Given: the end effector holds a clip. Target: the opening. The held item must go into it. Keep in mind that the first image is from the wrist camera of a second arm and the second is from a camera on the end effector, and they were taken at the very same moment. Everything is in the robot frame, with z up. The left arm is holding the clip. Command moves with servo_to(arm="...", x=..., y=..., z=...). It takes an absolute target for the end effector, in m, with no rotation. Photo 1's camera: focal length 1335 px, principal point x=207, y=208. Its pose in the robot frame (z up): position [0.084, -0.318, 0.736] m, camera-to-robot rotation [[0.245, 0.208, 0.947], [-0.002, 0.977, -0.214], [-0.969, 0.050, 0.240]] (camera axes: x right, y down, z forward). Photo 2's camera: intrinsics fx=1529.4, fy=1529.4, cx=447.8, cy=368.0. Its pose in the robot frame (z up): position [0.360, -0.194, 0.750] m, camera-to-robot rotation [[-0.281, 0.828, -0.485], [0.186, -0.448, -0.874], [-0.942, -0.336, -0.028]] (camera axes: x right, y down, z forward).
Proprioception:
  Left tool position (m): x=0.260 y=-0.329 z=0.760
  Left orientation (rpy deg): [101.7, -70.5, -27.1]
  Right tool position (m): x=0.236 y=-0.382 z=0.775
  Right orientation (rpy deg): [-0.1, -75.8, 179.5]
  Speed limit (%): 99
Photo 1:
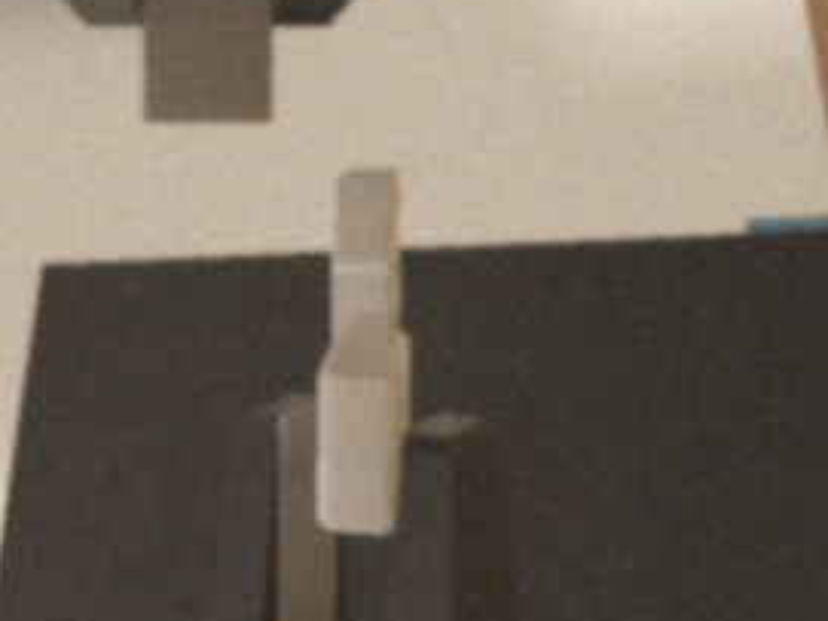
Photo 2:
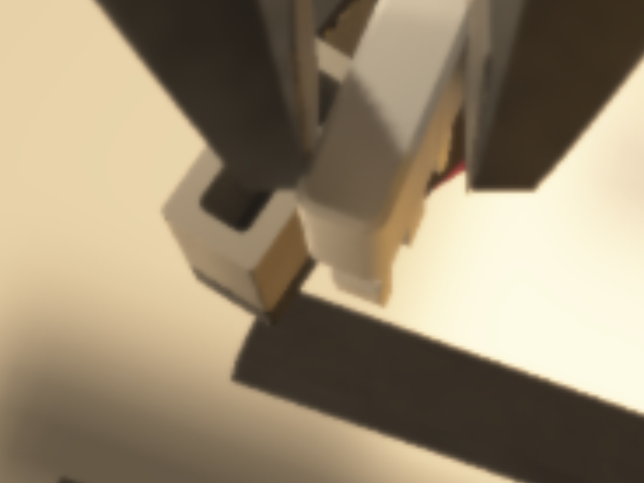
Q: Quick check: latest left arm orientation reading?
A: [101.7, -70.5, -27.1]
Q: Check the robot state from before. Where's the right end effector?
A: x=0.236 y=-0.382 z=0.775
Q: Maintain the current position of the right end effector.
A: servo_to(arm="right", x=0.236, y=-0.382, z=0.775)
